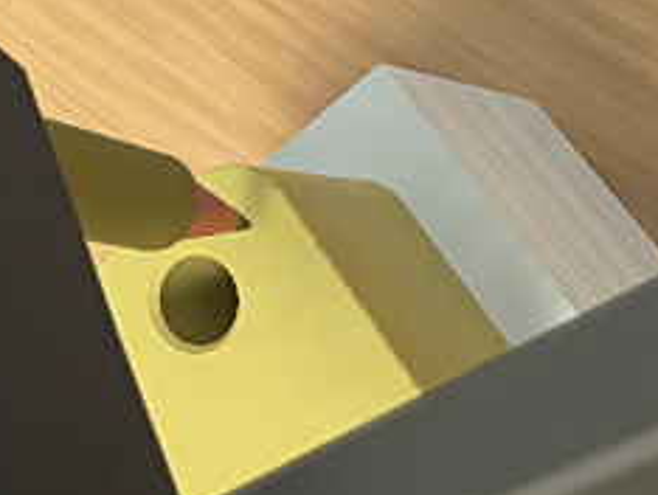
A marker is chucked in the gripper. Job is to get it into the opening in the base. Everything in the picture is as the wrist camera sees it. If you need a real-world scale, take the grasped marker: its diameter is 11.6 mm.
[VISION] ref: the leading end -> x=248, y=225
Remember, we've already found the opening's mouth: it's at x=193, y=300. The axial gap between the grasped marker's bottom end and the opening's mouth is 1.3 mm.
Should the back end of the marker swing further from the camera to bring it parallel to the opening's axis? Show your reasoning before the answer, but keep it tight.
Leading end at x=248, y=225
30 mm back along its center line: x=139, y=198
If it were straight, that would be at x=111, y=216
The difference has a component of 25.7 px nearer to the camera
At about 7.31 px/mm, that's 25.7 / 7.31 = 3.5 mm
Its back end leans asin(3.5 / 30) = 7° that way, so its leading end points further from the camera
=> yes
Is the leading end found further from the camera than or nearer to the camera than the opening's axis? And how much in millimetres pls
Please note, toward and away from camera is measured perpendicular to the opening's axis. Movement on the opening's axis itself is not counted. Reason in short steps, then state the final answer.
Leading end at x=248, y=225, opening at x=193, y=300
Gap along the axis ≈ 1.3 mm
Pushed straight in, it lands at x=253, y=225
Its miss has a component of 58.6 px nearer to the camera
Scale that way ≈ 6.69 px/mm
Offset = 58.6 / 6.69 = 8.8 mm
=> 8.8 mm nearer
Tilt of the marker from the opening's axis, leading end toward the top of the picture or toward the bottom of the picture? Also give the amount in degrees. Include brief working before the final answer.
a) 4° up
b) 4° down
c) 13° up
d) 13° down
Leading end at x=248, y=225
30 mm back along its center line: x=139, y=198
If it were straight, that would be at x=111, y=216
The difference has a component of 17.6 px toward the top of the picture
At about 8.72 px/mm, that's 17.6 / 8.72 = 2.0 mm
Its back end leans asin(2.0 / 30) = 4° that way, so its leading end points toward the bottom of the picture
=> b
